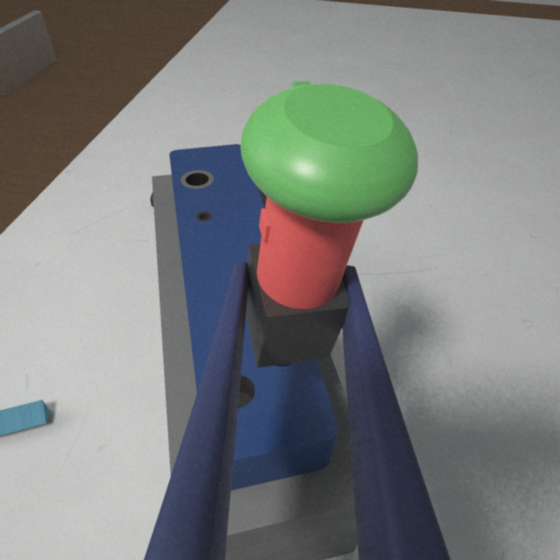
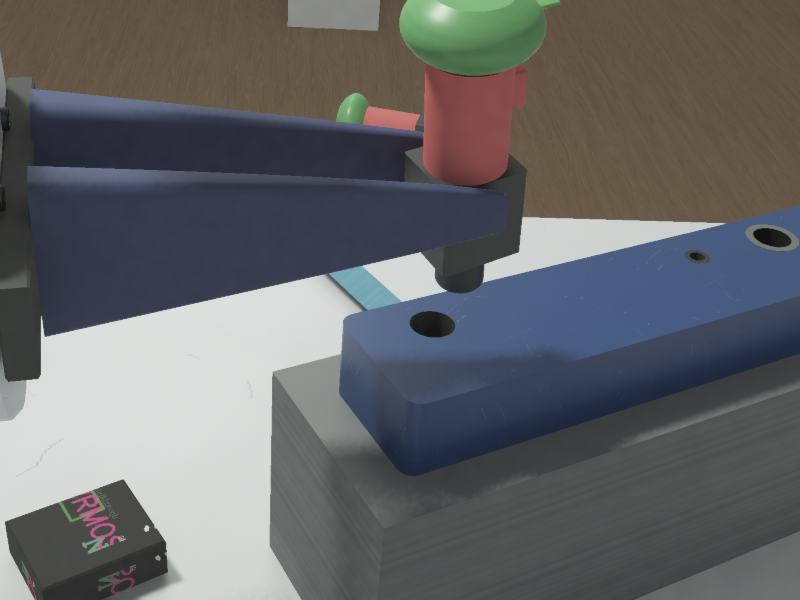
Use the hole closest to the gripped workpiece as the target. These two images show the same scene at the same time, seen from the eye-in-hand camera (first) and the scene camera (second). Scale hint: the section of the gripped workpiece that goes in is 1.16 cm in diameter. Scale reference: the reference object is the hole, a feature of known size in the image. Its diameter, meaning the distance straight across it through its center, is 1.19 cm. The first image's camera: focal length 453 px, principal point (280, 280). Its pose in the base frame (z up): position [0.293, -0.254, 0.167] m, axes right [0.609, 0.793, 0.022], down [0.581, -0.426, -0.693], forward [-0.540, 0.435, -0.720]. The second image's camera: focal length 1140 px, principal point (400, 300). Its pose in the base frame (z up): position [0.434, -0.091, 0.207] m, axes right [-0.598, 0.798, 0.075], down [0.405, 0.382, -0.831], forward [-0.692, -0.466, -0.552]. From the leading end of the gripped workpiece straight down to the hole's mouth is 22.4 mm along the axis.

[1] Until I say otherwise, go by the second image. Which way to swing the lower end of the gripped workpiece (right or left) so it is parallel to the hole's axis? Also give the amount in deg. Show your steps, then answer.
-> Lower end at (459, 278)
50 mm back along its center line: (469, 93)
If it were straight, that would be at (483, 81)
The difference has a component of 13.0 px left
At about 4.75 px/mm, that's 13.0 / 4.75 = 2.7 mm
Its back end leans asin(2.7 / 50) = 3° that way, so its lower end points right
So: left, 3°

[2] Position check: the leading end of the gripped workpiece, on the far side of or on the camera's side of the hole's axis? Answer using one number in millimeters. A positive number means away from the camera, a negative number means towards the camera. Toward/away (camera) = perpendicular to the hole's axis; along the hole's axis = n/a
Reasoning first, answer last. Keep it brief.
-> The second image: lower end at (459, 278), hole at (432, 324)
The first image: lower end at (280, 348), hole at (236, 391)
Let g be the gap along the axis, d the offset away from the second image's camera, and s the offset to the right in the second image
s ≈ 5.2 mm
In the second image it looks 11.5 mm out along the axis: 0.82 g + 0.57 d - 0.01 s = 11.5
In the first image it looks 13.1 mm across the axis (right is positive): -0.87 d + 0.5 s = 13.1
Solving: g = 22.5 mm, d = -12.1 mm
So: -12.1

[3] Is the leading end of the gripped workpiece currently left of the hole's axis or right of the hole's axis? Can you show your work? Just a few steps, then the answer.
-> Lower end at (459, 278), hole at (432, 324)
Gap along the axis ≈ 22.4 mm
Pushed straight in, it lands at (449, 354)
Its miss has a component of 20.7 px right
Scale that way ≈ 3.96 px/mm
Offset = 20.7 / 3.96 = 5.2 mm
So: right

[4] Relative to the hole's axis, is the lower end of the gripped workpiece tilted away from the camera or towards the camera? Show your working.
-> If it were straight, the gripped workpiece would be seen about 58° from end-on
It's seen about 50° from end-on
Its back end leans 58 - 50 = 8° towards the camera, so its lower end points away from the camera
So: away
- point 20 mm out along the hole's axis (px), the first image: (232, 354)
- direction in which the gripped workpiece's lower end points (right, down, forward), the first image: [-0.12, 0.61, 0.78]
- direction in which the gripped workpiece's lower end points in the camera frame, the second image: [-0.01, 0.76, 0.65]
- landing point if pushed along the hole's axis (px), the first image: (278, 390)
